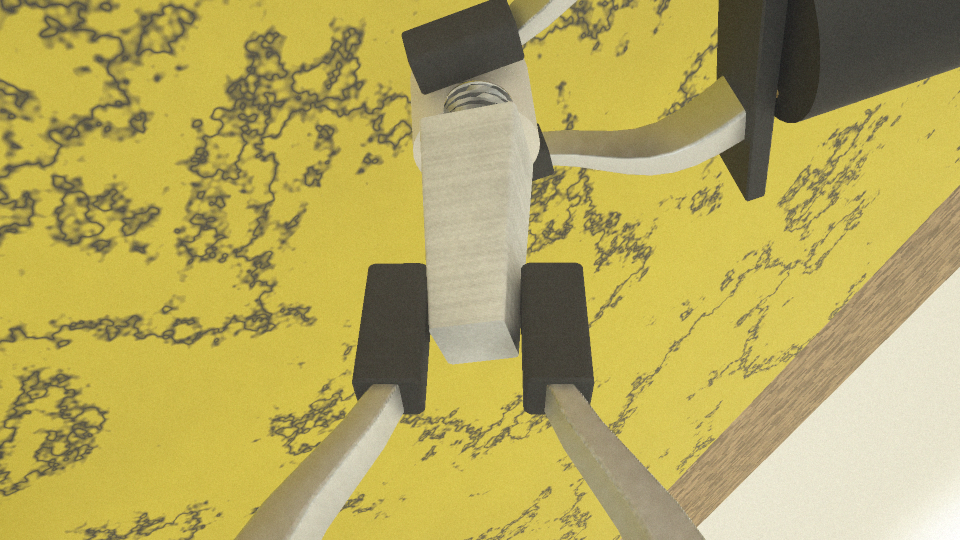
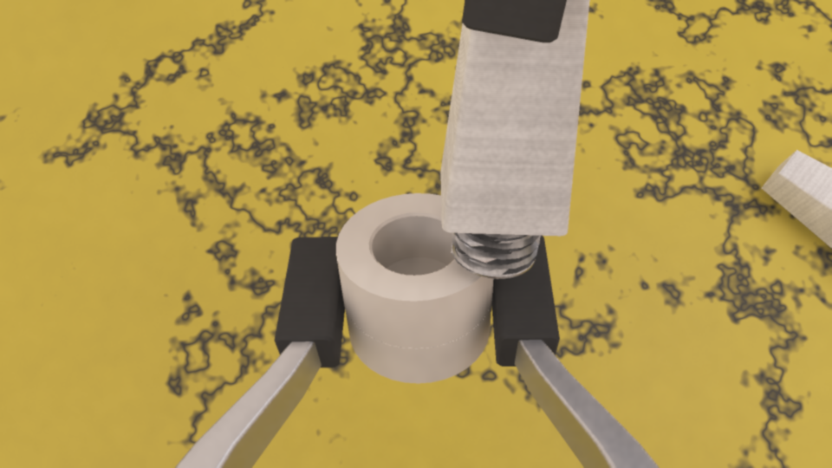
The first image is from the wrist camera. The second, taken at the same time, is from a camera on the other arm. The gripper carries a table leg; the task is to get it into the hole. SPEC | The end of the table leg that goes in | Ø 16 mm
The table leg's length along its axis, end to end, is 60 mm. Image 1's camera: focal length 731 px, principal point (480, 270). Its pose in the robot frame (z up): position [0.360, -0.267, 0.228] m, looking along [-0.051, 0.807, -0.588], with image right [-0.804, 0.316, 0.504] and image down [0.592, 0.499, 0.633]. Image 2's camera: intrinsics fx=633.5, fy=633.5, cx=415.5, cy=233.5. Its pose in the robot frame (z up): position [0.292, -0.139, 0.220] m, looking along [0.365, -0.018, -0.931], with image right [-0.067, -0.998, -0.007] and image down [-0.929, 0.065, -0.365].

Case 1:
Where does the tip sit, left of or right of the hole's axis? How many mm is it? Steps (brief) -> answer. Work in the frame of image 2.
Tip at (493, 253), hole at (415, 242)
Gap along the axis ≈ 0.8 mm
Pushed straight in, it lands at (493, 256)
Its miss has a component of 77.8 px right
Scale that way ≈ 5.33 px/mm
Offset = 77.8 / 5.33 = 14.6 mm
Answer: Right, 14.6 mm
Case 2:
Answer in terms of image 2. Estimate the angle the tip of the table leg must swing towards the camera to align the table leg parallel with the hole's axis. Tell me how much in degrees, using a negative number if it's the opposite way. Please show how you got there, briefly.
Tip at (493, 253)
30 mm back along its center line: (511, 102)
If it were straight, that would be at (502, 109)
The difference has a component of 8.0 px farther from the camera
At about 3.33 px/mm, that's 8.0 / 3.33 = 2.4 mm
Its back end leans asin(2.4 / 30) = 5° that way, so its tip points closer to the camera
Answer: -5
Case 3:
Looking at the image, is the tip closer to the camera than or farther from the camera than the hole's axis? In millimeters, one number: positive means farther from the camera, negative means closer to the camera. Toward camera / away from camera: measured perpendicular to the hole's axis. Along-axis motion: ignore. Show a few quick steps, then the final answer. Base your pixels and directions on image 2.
Image 2: tip at (493, 253), hole at (415, 242)
Image 1: tip at (478, 106), hole at (476, 150)
Let g be the gap along the axis, d the offset away from image 2's camera, and s the offset to the right in image 2
s ≈ 14.6 mm
In image 2 it looks -2.6 mm out along the axis: 0.74 g + 0.67 d - 0.05 s = -2.6
In image 1 it looks 1.5 mm across the axis (right is positive): -0.99 d - 0.15 s = 1.5
Solving: g = 0.8 mm, d = -3.7 mm
Answer: -3.7
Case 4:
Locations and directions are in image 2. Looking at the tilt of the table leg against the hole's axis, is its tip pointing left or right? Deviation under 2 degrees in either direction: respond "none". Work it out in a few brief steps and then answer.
Tip at (493, 253)
30 mm back along its center line: (511, 102)
If it were straight, that would be at (502, 109)
The difference has a component of 10.2 px right
At about 6.53 px/mm, that's 10.2 / 6.53 = 1.6 mm
Its back end leans asin(1.6 / 30) = 3° that way, so its tip points left
Answer: Left
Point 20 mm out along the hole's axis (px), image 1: (483, 216)
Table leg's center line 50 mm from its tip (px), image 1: (475, 295)
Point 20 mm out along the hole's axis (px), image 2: (411, 154)
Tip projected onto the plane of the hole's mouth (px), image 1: (478, 103)
